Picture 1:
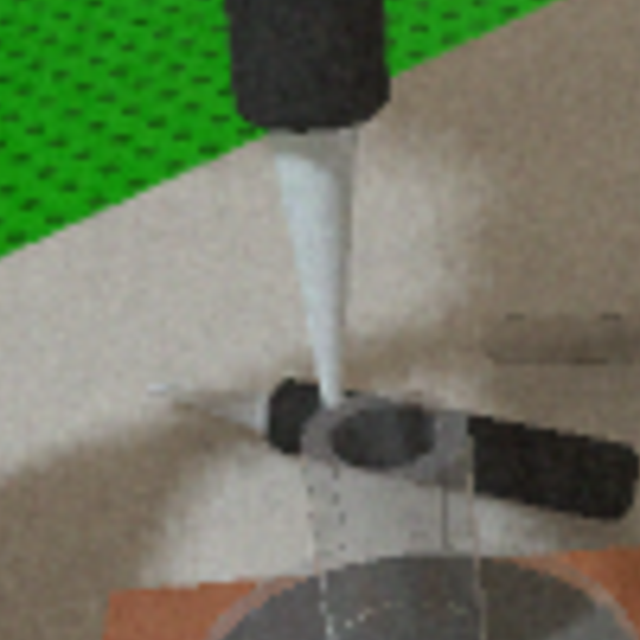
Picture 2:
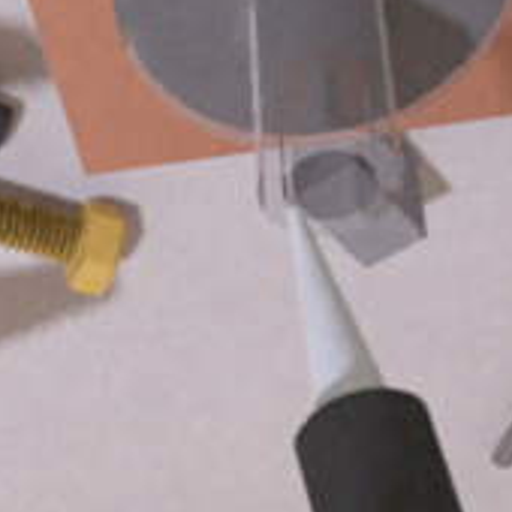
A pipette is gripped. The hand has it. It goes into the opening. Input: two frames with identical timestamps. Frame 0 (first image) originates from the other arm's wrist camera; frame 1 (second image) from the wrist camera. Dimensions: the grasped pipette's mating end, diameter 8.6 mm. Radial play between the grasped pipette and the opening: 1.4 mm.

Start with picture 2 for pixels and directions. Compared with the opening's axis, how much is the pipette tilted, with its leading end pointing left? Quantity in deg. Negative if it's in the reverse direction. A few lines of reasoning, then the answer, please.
Leading end at (294, 212)
30 mm back along its center line: (360, 429)
If it were straight, that would be at (309, 430)
The difference has a component of 51.4 px right
At about 9.72 px/mm, that's 51.4 / 9.72 = 5.3 mm
Its back end leans asin(5.3 / 30) = 10° that way, so its leading end points left
Answer: 10
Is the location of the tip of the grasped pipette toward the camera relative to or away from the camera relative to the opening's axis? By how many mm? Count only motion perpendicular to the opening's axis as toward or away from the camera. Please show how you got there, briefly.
Picture 2: leading end at (294, 212), opening at (330, 186)
Picture 1: leading end at (332, 404), opening at (383, 436)
Let g be the gap along the axis, d the offset away from picture 2's camera, and s the offset to the right in picture 2
s ≈ -4.4 mm
In picture 2 it looks 2.2 mm out along the axis: 0.72 g + 0.7 d + 0.01 s = 2.2
In picture 1 it looks -4.7 mm across the axis (right is positive): 1.0 d + 0.07 s = -4.7
Solving: g = 7.4 mm, d = -4.4 mm
Answer: 4.4 mm toward
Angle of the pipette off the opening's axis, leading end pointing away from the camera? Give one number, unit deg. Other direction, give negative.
-3
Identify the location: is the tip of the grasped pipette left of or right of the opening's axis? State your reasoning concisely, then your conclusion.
Leading end at (294, 212), opening at (330, 186)
Gap along the axis ≈ 7.5 mm
Pushed straight in, it lands at (291, 164)
Its miss has a component of 37.1 px left
Scale that way ≈ 8.47 px/mm
Offset = 37.1 / 8.47 = 4.4 mm
Answer: left
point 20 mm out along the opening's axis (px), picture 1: (363, 268)
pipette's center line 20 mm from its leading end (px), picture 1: (319, 209)
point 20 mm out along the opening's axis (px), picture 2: (341, 318)
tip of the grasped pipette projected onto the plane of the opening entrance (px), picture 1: (340, 464)
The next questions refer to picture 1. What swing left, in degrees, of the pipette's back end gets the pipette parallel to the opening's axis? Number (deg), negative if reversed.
3
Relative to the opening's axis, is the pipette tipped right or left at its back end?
right
